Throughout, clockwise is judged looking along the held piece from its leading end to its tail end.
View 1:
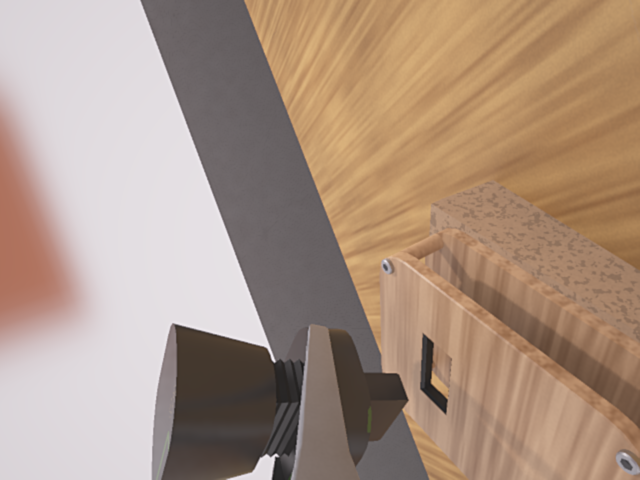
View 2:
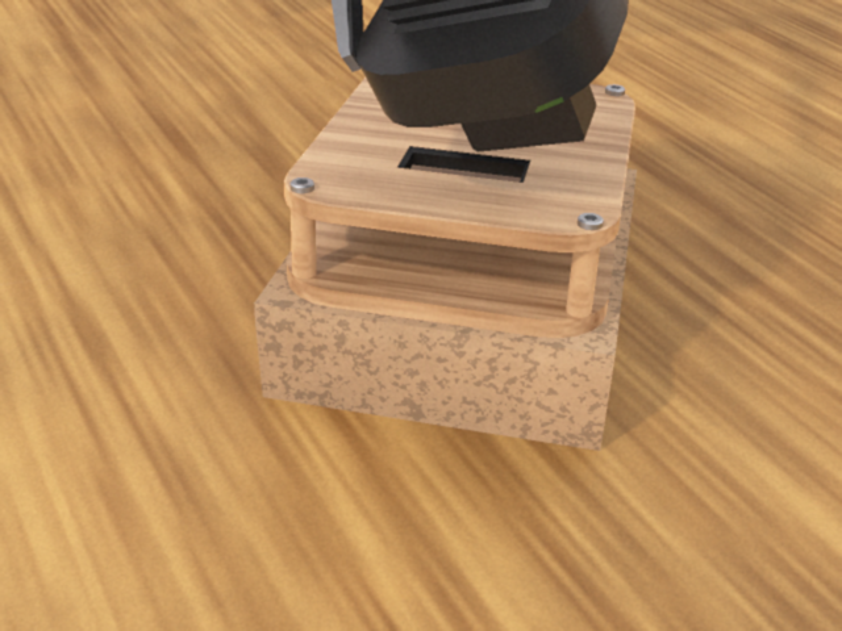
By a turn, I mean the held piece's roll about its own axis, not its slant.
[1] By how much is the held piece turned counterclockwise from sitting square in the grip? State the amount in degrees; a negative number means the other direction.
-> 17

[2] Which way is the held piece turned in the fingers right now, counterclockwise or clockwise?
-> counterclockwise
